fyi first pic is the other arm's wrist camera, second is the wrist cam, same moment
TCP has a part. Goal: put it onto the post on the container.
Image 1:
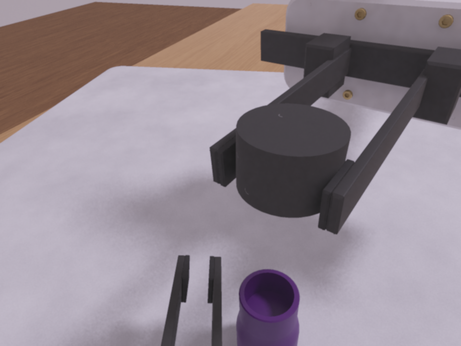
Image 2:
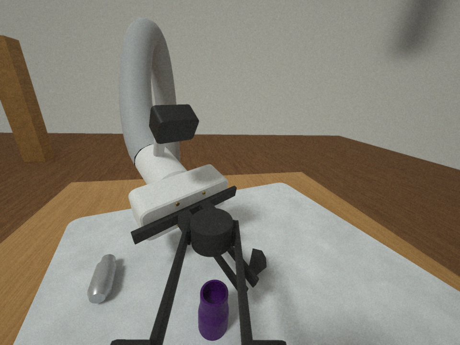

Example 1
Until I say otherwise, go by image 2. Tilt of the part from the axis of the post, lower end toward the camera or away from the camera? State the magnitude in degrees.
2° away
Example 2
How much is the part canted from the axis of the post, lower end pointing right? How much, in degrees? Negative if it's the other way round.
1
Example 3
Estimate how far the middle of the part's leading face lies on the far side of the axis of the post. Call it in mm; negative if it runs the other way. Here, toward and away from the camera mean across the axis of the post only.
-1
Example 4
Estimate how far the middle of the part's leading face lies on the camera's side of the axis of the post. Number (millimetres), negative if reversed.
1
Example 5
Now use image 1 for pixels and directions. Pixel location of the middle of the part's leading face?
(286, 184)
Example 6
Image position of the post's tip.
(269, 293)
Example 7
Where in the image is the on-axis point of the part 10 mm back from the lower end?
(289, 155)
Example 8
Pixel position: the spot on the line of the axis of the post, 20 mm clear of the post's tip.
(270, 260)
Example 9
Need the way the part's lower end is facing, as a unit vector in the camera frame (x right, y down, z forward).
[0.01, 0.82, 0.58]
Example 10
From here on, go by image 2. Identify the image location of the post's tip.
(214, 291)
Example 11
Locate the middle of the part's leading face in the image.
(211, 241)
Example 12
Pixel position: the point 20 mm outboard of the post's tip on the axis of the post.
(215, 275)
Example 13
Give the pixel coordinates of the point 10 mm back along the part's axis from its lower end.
(211, 230)
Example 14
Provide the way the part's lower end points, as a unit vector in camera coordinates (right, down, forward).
[-0.05, 0.91, 0.42]
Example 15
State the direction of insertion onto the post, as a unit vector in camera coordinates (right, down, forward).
[-0.06, 0.92, 0.38]
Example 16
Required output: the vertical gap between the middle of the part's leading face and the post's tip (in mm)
56
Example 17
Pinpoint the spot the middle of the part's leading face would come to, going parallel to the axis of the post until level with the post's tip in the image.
(210, 292)
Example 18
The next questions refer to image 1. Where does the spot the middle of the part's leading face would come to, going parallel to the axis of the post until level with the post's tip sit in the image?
(277, 296)
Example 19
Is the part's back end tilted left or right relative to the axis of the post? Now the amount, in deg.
2° right
